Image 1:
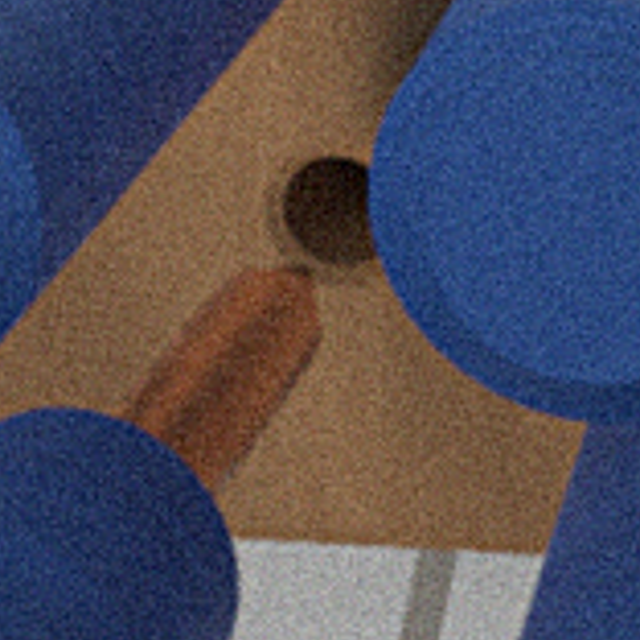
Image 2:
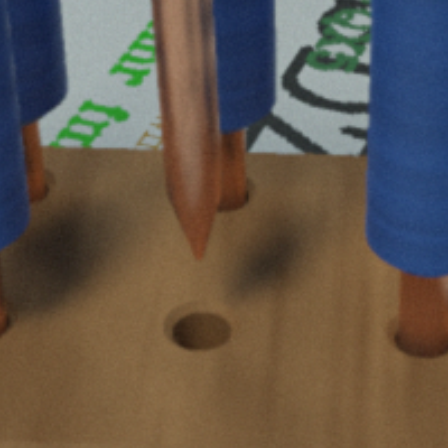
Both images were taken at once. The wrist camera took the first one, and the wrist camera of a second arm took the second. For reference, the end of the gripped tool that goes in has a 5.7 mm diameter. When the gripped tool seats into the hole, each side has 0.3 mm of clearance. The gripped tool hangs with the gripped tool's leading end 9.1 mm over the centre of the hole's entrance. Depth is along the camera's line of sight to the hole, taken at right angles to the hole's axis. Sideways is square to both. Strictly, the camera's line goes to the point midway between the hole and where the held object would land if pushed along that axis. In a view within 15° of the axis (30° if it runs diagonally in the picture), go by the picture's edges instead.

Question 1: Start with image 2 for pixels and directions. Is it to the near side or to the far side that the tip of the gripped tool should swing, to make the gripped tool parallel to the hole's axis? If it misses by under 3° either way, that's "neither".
neither
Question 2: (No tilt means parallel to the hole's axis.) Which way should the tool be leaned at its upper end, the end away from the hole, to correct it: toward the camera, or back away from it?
Toward the camera
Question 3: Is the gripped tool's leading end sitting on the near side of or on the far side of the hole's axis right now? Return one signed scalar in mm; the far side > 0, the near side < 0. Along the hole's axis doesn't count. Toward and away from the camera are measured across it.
0
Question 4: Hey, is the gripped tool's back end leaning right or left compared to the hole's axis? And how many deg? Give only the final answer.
1° left
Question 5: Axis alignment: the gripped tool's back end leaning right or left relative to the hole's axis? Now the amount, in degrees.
1° left
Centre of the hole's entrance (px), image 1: (336, 216)
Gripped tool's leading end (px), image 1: (303, 272)
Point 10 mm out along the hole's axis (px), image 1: (298, 277)
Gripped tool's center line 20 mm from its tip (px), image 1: (203, 404)
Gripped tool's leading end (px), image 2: (199, 257)
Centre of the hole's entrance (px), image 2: (201, 325)
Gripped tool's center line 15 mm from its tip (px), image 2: (190, 134)
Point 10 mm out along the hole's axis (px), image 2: (198, 250)
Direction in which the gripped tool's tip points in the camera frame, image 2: [0.01, 0.84, 0.54]
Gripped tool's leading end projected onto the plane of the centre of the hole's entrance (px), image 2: (202, 325)
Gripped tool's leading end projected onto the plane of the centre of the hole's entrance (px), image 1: (338, 217)
